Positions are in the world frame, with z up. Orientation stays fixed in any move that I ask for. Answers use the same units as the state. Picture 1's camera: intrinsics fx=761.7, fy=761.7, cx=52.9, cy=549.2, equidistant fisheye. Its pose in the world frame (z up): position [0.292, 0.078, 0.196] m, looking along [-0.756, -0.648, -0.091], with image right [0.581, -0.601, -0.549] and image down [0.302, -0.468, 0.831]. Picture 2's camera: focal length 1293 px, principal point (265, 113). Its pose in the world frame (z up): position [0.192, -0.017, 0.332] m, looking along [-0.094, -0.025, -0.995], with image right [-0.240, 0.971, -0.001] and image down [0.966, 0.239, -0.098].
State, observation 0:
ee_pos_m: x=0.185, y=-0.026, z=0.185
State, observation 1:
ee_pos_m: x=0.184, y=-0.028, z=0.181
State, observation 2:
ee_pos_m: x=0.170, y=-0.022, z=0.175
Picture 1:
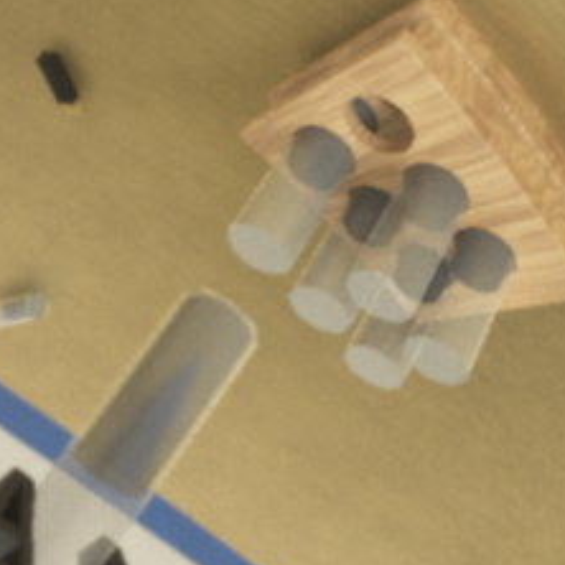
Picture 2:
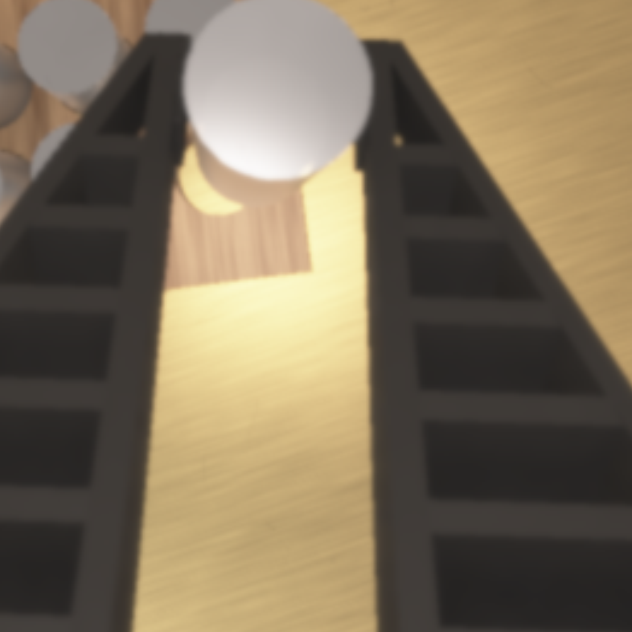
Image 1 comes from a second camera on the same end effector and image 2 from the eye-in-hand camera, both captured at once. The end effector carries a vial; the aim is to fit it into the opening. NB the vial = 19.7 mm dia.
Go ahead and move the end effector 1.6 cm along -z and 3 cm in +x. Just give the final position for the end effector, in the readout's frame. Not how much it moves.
x=0.200, y=-0.022, z=0.159
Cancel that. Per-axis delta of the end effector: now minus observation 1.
x=-0.014, y=0.006, z=-0.006
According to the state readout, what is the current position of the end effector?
x=0.170, y=-0.022, z=0.175
